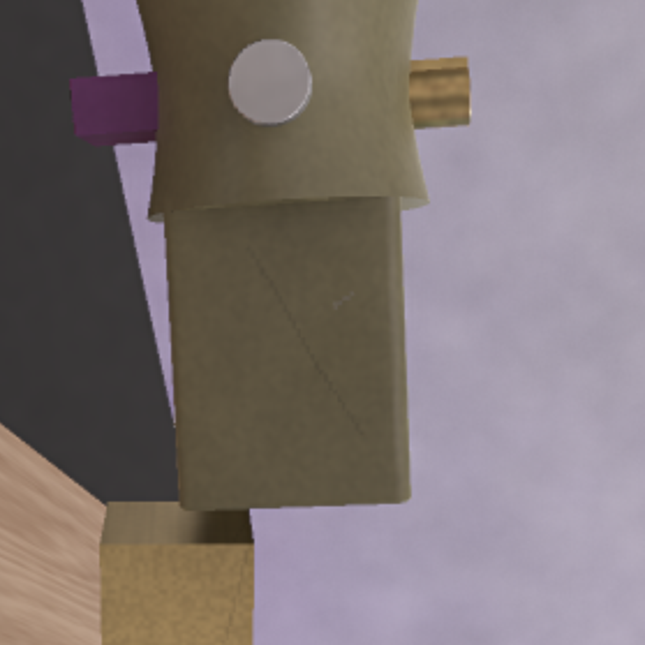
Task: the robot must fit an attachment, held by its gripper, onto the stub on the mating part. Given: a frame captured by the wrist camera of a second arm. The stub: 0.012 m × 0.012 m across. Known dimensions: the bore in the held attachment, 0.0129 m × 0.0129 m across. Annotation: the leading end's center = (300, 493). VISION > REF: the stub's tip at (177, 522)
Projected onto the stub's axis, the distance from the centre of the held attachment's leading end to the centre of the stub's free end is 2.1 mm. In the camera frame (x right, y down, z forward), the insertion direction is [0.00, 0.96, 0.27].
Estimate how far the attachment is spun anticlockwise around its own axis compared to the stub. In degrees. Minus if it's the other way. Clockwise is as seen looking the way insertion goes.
-8

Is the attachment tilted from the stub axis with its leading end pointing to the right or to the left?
right

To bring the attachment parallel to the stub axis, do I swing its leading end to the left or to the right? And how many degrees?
left, 3°

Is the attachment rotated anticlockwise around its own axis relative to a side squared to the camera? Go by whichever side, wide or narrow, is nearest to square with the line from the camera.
no

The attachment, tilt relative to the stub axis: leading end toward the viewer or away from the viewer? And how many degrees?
toward, 9°

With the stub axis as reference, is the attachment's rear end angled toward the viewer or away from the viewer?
away

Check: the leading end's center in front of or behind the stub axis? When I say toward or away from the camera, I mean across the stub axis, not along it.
behind

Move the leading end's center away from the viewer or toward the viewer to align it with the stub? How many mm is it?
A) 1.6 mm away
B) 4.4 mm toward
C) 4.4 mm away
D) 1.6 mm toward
D

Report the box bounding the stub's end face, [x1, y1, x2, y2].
[99, 502, 254, 544]

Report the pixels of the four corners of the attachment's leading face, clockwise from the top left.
(177, 512), (206, 484), (409, 477), (411, 503)

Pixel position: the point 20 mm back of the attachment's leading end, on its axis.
(289, 245)

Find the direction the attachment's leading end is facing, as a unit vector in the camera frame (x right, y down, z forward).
[0.05, 0.99, 0.12]

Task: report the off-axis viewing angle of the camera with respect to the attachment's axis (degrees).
83°

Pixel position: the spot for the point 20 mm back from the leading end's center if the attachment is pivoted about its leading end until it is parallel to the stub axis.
(306, 246)

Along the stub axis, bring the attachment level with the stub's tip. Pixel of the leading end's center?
(299, 517)
